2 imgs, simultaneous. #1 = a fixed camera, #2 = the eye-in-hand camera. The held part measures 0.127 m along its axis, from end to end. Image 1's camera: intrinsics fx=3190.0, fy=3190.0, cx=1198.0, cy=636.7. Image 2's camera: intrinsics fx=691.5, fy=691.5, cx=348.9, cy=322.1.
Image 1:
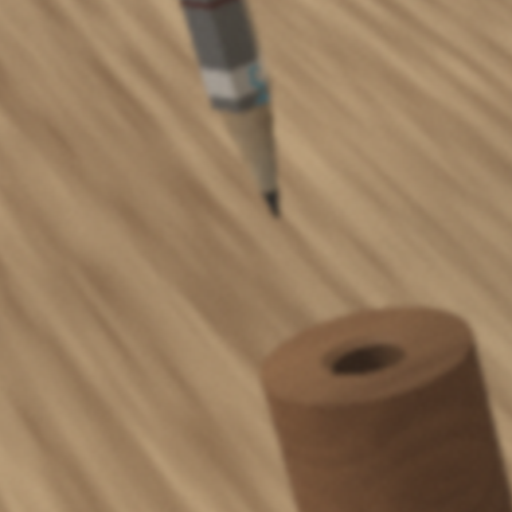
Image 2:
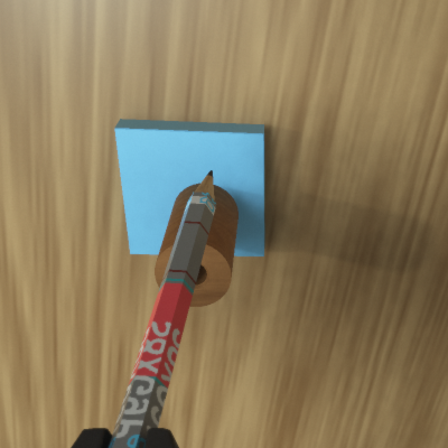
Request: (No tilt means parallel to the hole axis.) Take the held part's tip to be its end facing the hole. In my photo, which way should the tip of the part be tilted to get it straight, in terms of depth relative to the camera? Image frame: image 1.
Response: Toward the camera

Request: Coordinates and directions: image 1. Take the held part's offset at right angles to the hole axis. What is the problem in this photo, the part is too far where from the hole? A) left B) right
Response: A

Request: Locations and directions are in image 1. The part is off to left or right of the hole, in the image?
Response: Left

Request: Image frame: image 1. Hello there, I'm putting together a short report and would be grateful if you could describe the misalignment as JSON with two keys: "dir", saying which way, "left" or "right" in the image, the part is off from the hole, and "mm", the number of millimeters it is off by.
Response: {"dir": "left", "mm": 5.8}

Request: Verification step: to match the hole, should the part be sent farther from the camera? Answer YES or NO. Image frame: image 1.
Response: NO

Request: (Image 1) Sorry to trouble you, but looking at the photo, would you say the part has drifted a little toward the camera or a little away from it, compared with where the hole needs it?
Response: away

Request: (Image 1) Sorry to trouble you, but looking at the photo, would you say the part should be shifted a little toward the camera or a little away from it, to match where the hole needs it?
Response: toward
